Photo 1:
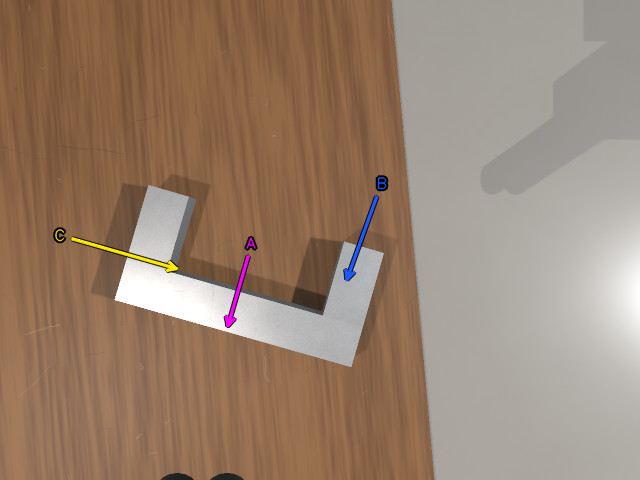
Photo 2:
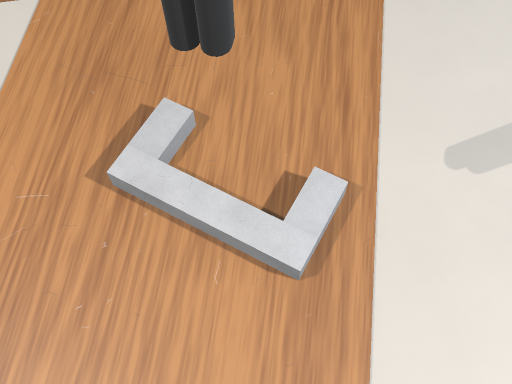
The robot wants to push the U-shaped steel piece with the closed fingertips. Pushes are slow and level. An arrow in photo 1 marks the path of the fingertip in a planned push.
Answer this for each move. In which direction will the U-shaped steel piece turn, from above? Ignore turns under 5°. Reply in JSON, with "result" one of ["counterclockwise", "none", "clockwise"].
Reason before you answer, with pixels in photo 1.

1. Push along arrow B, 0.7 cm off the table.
Center of mass: (247, 289)
Path: (376, 197) to (347, 279)
Looking along the push, its line passes 5.7 cm left of the center of mass.
Pushing on the left turns it clockwise.
Answer: {"result": "clockwise"}
